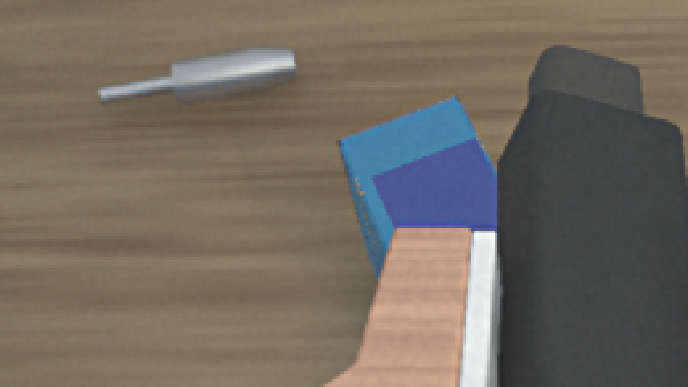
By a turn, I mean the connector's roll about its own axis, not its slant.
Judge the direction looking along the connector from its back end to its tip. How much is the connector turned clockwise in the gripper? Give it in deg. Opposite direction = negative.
23
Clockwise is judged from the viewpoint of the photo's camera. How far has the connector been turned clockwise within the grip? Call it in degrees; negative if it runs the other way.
23
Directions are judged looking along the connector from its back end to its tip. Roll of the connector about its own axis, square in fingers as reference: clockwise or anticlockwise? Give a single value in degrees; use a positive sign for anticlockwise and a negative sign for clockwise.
-23
